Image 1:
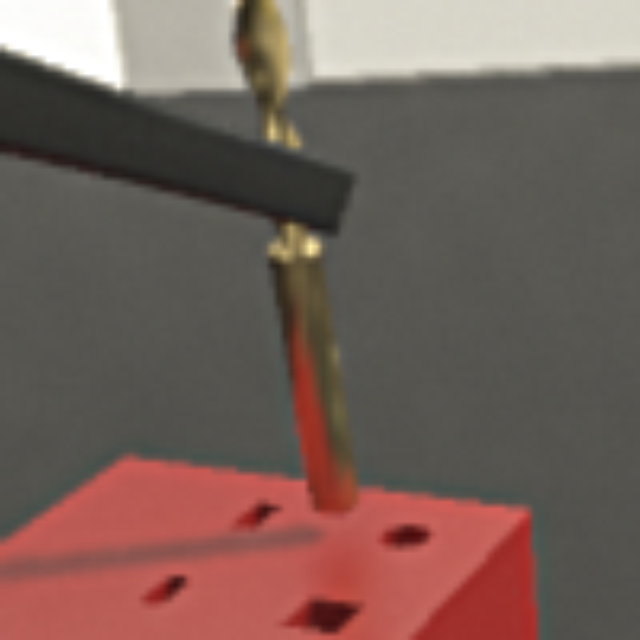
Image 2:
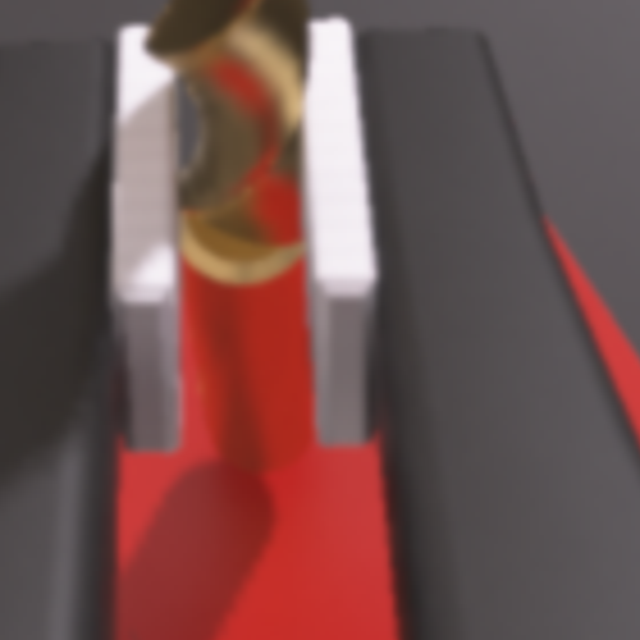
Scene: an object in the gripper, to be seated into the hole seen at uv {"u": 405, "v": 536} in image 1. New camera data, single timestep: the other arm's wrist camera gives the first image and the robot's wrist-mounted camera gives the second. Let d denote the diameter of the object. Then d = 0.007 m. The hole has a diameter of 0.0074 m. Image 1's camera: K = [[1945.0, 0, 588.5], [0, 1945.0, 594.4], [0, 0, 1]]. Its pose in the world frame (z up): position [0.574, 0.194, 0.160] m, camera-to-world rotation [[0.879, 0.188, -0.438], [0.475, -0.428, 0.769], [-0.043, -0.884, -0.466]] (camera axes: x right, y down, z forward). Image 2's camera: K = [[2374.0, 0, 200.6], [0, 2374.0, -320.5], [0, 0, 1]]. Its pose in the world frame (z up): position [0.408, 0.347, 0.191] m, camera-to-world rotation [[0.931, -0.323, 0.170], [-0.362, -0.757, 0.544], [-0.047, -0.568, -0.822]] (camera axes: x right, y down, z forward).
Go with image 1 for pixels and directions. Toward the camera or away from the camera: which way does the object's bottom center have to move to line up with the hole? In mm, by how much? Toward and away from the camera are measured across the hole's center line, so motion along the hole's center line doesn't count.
Toward, 3.8 mm

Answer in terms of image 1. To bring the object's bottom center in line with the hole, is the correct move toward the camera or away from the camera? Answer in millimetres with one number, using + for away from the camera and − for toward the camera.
-3.8

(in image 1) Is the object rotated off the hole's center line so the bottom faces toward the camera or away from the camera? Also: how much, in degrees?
Away, 2 degrees

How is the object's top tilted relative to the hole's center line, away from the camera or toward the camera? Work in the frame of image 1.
Toward

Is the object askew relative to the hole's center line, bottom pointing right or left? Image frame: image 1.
Right

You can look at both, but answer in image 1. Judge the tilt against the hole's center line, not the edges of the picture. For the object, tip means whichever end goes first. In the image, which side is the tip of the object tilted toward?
Right

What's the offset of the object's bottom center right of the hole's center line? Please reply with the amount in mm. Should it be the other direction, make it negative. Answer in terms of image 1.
-9.0

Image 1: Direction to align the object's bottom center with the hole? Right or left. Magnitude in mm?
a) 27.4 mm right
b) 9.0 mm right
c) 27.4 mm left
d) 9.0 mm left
b
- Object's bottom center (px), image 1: (336, 506)
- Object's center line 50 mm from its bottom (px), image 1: (279, 156)
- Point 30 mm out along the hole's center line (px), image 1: (385, 332)
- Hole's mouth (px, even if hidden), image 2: (387, 347)
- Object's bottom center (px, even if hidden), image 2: (262, 417)
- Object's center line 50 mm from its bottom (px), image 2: (233, 117)
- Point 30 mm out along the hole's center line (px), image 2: (397, 158)
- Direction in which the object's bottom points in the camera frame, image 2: [0.05, 0.52, 0.85]
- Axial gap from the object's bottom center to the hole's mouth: 3.9 mm
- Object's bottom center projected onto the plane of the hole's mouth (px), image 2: (263, 436)
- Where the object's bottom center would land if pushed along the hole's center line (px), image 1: (339, 531)
